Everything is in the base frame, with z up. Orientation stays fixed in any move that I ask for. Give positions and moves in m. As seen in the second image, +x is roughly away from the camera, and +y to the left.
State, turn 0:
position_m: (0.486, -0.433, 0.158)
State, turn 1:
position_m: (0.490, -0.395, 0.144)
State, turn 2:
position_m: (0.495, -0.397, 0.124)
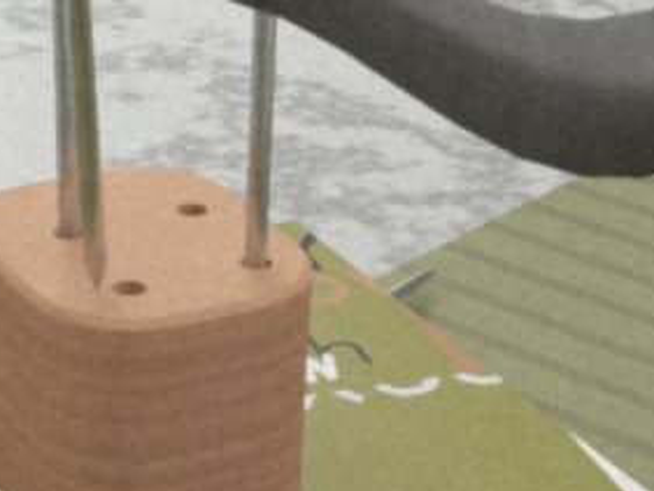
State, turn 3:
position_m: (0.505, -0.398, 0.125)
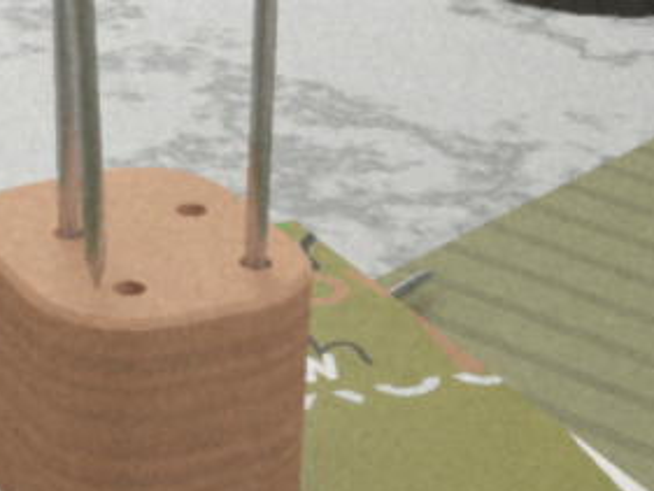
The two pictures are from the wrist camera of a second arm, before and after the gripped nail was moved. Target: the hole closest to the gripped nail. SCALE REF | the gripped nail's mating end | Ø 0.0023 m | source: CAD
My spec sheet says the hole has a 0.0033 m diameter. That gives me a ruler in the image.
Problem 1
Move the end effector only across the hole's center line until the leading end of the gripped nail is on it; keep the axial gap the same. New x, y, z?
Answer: (0.505, -0.401, 0.125)
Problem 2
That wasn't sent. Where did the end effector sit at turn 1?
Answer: (0.490, -0.395, 0.144)
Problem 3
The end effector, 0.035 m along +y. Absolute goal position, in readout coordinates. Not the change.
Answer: (0.505, -0.363, 0.125)
